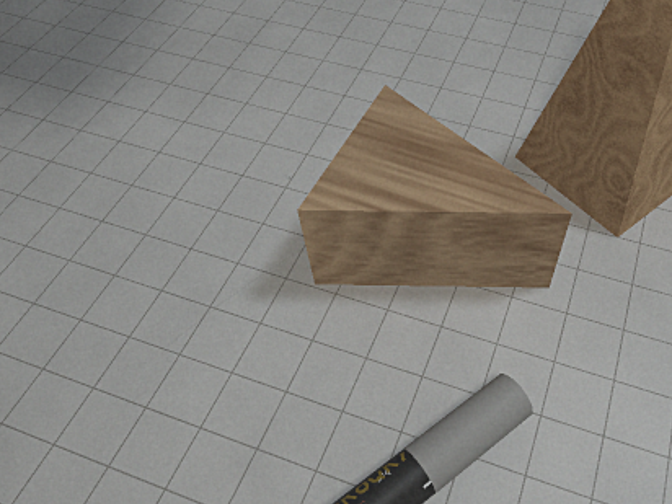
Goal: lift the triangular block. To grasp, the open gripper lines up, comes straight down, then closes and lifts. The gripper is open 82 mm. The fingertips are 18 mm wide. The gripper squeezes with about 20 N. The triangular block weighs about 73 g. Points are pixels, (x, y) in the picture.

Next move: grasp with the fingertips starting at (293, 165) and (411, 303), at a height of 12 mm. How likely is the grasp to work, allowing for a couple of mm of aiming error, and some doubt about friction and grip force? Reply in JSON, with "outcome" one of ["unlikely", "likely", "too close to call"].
{"outcome": "too close to call"}
